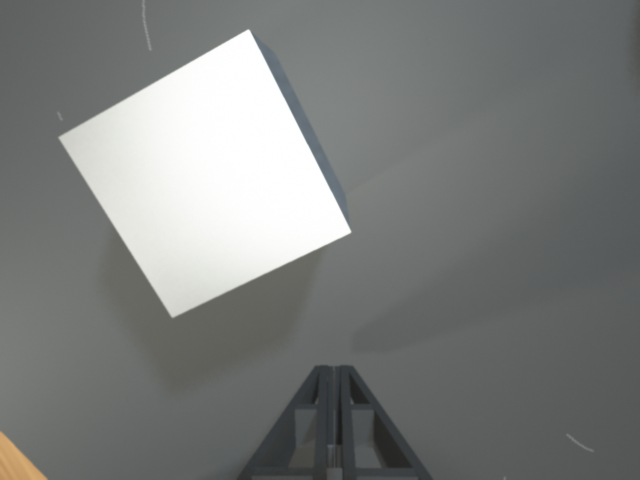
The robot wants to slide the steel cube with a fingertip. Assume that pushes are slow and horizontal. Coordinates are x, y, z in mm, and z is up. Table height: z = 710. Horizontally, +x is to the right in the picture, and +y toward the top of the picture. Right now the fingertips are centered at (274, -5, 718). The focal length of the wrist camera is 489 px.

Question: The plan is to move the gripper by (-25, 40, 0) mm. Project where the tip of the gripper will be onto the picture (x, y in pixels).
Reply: (237, 232)

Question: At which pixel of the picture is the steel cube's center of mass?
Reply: (229, 171)

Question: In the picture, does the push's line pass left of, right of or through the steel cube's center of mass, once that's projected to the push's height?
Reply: Left of it

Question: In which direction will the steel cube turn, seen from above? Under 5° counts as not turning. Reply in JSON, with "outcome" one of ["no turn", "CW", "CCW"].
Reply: {"outcome": "CW"}
